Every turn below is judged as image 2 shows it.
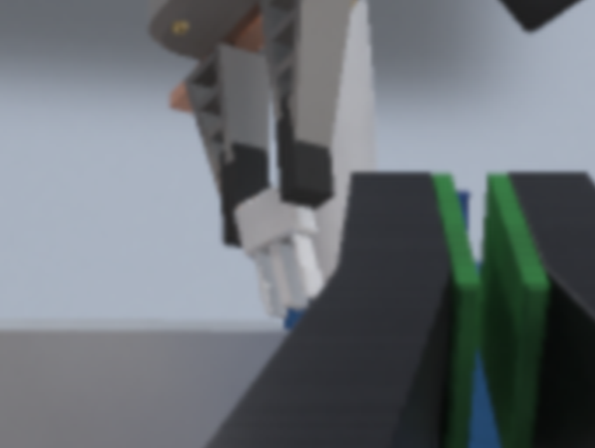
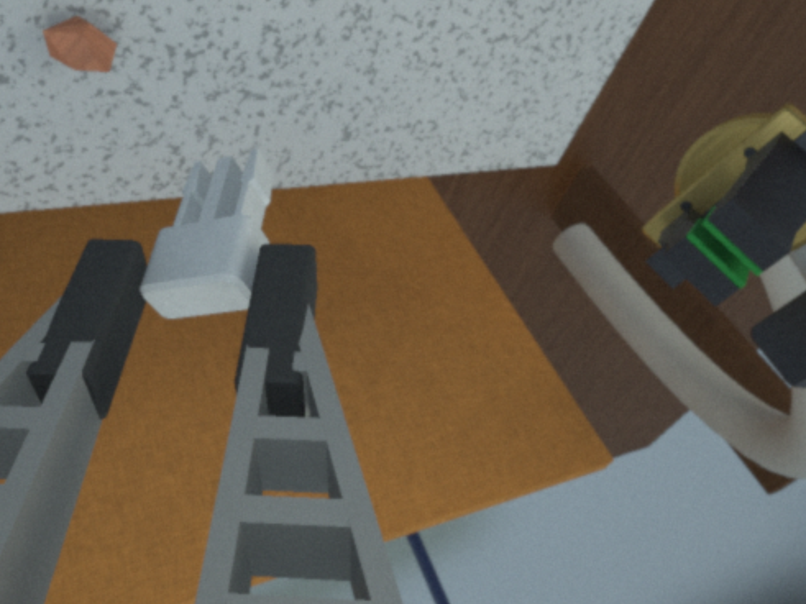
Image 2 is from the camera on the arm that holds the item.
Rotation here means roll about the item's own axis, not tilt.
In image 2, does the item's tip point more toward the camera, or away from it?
away
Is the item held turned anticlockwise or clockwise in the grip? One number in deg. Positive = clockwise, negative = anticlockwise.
-20
